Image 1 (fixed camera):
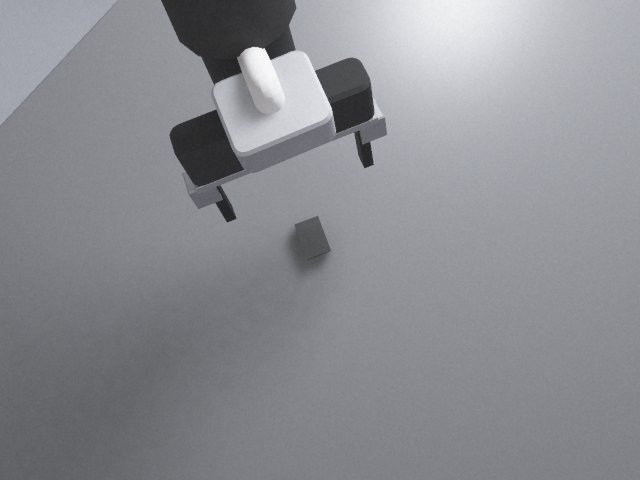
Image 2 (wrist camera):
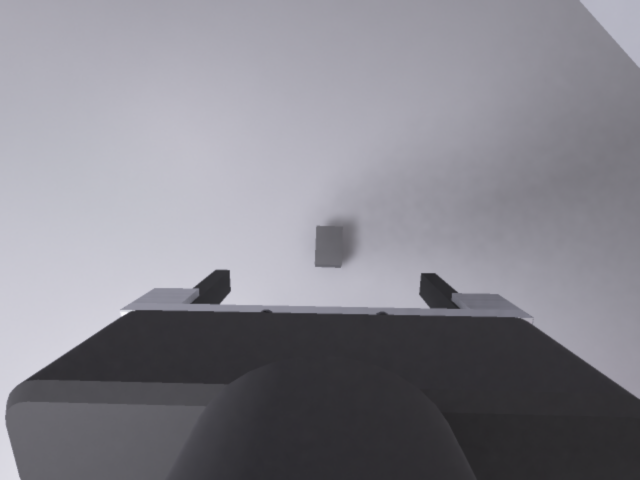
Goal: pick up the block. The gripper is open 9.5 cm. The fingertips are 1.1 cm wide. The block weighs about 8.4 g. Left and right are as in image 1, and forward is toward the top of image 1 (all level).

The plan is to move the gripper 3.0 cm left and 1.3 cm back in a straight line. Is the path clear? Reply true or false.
true
